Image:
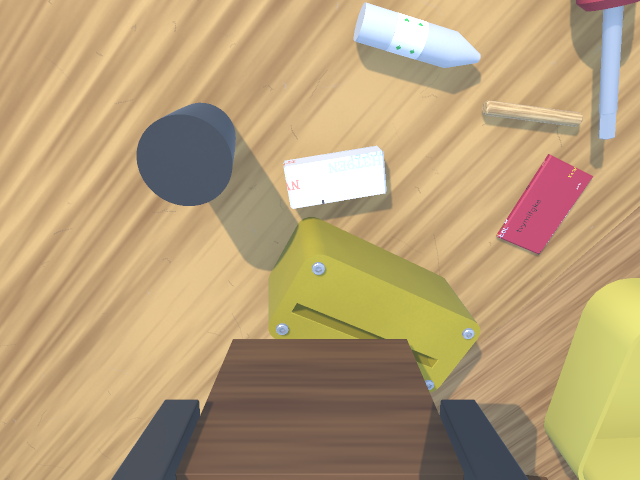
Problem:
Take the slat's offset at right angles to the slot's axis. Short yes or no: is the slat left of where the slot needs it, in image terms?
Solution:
Yes

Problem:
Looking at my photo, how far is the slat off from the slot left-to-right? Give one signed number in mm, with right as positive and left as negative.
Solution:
-18.1 mm

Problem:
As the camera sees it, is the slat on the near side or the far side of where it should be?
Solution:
the near side

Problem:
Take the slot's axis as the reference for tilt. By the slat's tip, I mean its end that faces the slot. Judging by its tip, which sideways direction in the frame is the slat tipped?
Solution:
Right

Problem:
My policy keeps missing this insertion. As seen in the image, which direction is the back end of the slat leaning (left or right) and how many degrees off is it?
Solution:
Left, 3 degrees

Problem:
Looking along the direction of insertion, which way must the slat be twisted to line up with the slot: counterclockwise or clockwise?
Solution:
clockwise

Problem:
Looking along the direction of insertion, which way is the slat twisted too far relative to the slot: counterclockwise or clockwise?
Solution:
counterclockwise

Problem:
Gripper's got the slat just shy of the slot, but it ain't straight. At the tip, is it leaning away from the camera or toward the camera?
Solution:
Away
